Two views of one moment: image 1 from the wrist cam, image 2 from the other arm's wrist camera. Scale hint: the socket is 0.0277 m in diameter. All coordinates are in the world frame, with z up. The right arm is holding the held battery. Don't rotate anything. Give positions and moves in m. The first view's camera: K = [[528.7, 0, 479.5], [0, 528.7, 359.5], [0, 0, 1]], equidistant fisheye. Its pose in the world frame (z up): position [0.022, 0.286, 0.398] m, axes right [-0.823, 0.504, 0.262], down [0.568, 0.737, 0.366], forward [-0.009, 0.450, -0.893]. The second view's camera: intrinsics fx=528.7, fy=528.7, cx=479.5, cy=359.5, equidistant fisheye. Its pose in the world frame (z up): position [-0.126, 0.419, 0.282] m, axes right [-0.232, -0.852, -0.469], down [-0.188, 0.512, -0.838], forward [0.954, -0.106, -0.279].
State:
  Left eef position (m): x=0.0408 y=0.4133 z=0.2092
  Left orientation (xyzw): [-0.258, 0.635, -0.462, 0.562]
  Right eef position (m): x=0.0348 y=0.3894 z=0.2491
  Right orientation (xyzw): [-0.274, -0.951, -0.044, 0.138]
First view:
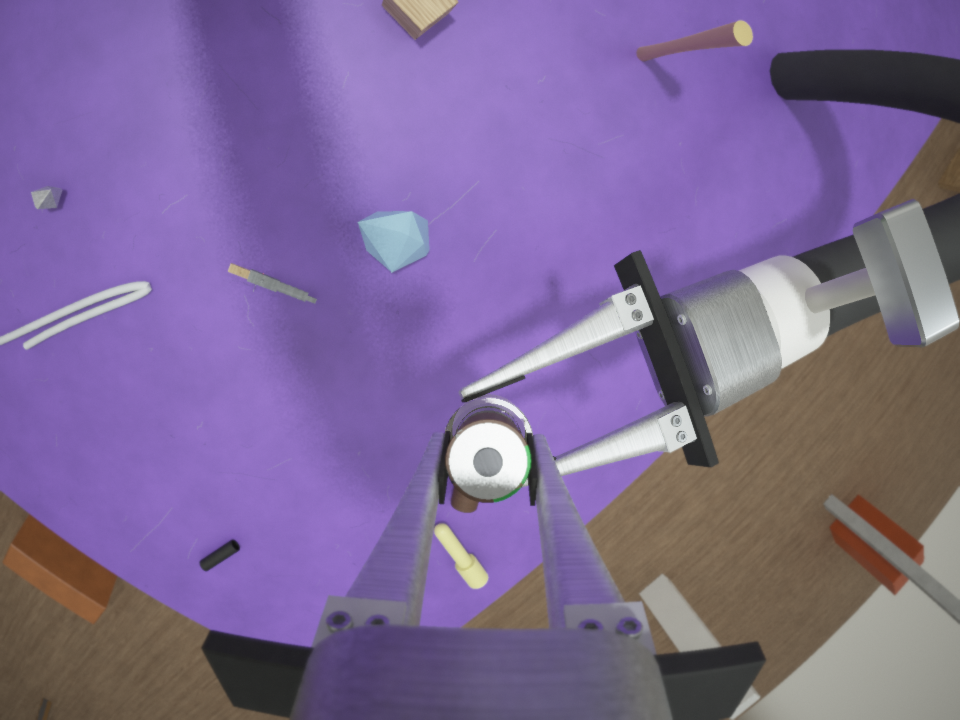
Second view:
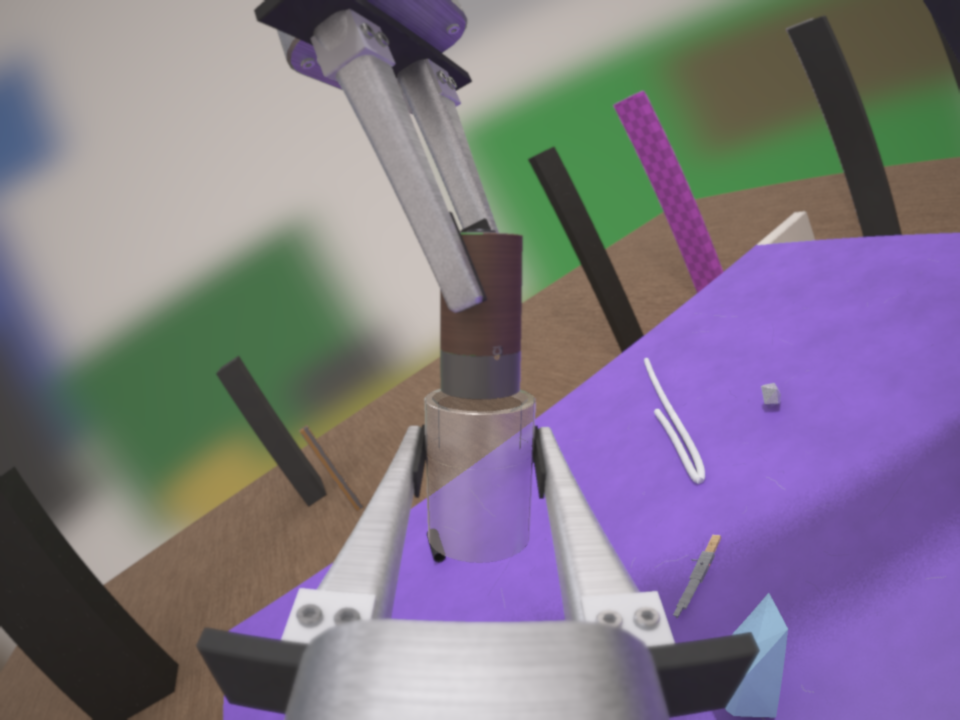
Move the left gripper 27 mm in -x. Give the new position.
x=0.0138 y=0.4133 z=0.2092

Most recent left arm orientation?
[-0.258, 0.635, -0.462, 0.562]
